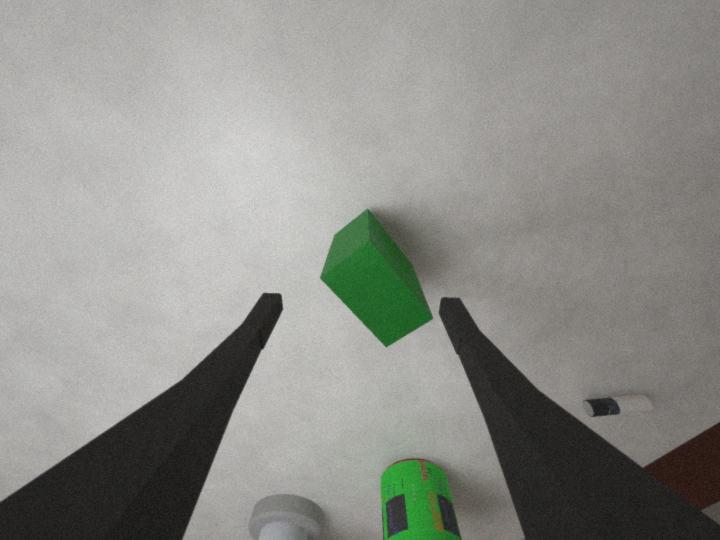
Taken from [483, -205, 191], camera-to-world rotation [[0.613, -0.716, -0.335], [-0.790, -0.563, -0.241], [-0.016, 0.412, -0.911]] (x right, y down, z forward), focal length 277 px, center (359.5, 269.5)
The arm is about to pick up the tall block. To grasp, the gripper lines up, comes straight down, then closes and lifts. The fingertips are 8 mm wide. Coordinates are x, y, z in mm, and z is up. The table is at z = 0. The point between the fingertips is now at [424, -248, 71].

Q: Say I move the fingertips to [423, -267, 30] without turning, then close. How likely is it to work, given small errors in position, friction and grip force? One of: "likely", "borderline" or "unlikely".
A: borderline

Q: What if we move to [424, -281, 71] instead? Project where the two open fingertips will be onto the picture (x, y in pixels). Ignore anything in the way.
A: [335, 334] and [483, 338]

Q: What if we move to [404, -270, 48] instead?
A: [305, 323] and [432, 326]

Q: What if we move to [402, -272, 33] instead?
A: [310, 313] and [427, 316]

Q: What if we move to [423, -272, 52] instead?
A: [324, 308] and [458, 312]

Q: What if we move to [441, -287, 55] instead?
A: [364, 303] and [502, 307]

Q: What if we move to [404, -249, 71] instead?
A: [264, 328] and [413, 331]

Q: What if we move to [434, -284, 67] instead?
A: [351, 320] and [498, 324]
